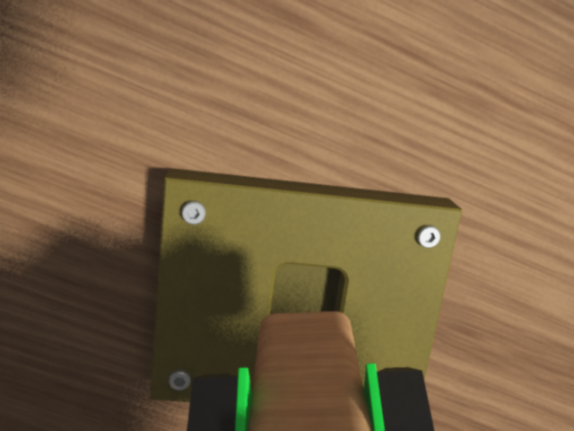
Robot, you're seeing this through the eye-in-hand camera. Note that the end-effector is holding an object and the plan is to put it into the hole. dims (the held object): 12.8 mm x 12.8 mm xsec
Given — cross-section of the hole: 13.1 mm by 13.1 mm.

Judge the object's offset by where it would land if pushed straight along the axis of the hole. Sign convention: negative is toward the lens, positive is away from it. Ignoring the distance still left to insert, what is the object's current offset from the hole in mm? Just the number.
-5
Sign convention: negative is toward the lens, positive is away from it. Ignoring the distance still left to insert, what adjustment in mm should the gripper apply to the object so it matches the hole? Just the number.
5
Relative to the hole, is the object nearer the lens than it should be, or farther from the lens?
Nearer
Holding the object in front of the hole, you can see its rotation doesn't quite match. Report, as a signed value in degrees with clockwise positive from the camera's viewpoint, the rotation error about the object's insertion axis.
-9.8 degrees
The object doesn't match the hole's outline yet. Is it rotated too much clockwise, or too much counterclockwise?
It's rotated too much counterclockwise.
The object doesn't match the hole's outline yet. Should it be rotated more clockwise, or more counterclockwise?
It should be rotated more clockwise.
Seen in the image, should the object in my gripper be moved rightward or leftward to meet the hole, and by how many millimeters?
Rightward, 2 mm
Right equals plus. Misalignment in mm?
-2 mm
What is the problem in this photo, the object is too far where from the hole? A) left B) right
A
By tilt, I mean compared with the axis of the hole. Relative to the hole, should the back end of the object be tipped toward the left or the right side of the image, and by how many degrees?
Toward the right side, 4.0 degrees
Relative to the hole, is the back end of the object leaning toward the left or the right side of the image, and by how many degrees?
Toward the left side, 4.0 degrees
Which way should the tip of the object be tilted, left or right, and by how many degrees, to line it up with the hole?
Left, 4.0 degrees
